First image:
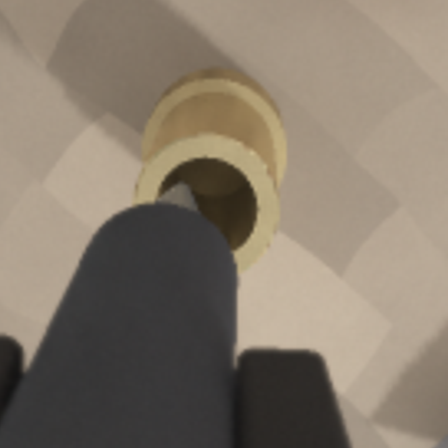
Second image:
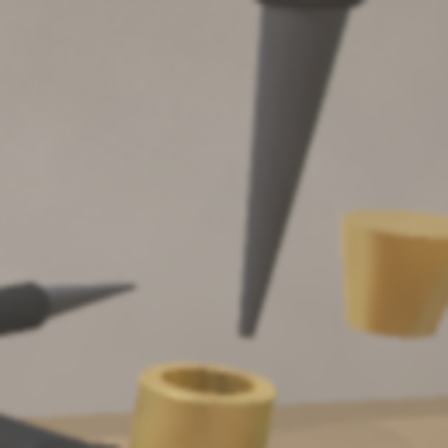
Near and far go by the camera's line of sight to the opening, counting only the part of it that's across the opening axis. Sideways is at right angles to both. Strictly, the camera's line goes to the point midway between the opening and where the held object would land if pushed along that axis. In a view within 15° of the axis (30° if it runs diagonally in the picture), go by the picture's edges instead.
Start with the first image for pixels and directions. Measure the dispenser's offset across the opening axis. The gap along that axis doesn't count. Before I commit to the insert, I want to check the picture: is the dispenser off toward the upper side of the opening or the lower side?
It's off toward the upper side in the picture.

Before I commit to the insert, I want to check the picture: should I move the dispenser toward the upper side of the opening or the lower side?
Move it toward the lower side in the picture.

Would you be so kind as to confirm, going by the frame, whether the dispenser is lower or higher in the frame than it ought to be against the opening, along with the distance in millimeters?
Higher, 3.5 mm

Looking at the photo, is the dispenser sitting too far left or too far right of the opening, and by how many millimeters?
Too far left, 2.9 mm

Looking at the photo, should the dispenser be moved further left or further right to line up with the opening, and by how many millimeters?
Further right, 2.9 mm
